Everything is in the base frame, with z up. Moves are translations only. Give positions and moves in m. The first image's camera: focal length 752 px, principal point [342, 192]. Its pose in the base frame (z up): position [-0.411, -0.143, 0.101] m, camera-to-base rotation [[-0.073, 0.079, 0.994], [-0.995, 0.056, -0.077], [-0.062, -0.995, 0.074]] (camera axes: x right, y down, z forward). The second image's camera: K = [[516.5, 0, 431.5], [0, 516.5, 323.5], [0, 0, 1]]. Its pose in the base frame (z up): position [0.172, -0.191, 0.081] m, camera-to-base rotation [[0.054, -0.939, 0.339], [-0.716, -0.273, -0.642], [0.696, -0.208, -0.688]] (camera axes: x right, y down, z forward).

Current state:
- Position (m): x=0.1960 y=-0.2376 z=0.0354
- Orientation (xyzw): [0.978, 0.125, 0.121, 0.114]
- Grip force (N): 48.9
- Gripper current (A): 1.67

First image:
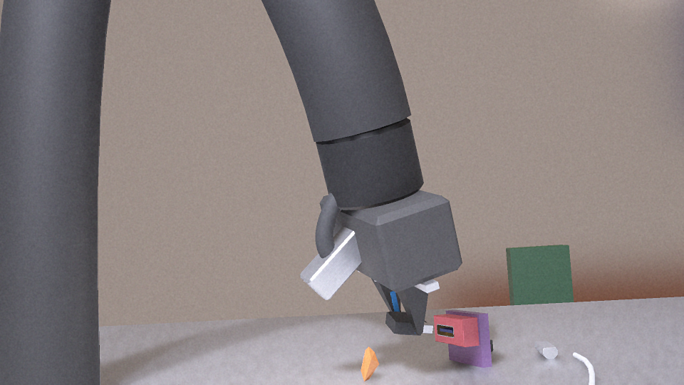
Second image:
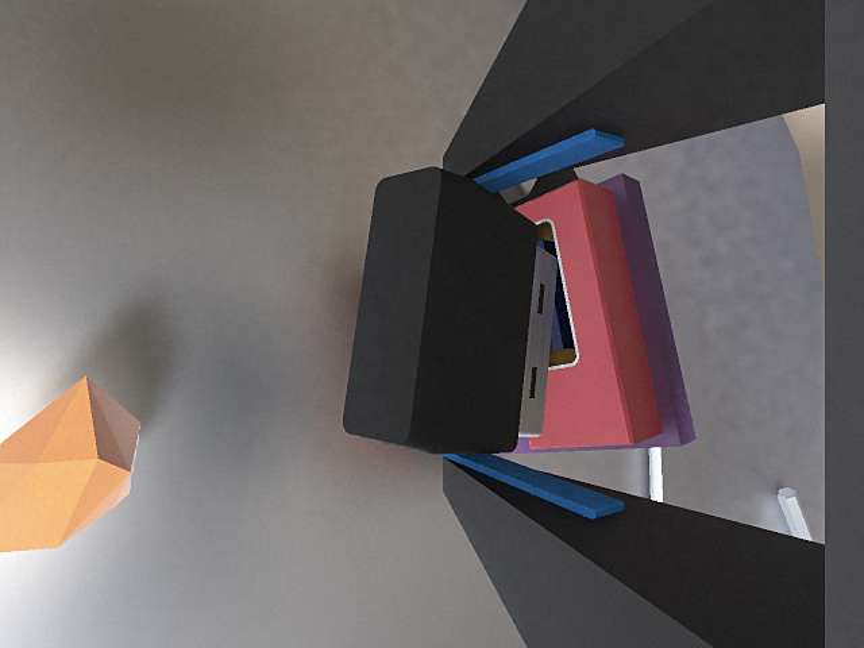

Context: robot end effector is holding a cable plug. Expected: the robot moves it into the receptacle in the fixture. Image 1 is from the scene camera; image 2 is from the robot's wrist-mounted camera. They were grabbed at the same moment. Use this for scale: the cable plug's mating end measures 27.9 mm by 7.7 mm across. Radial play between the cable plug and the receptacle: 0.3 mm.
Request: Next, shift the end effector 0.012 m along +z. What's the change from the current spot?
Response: x=0.0000 y=0.0000 z=0.0120
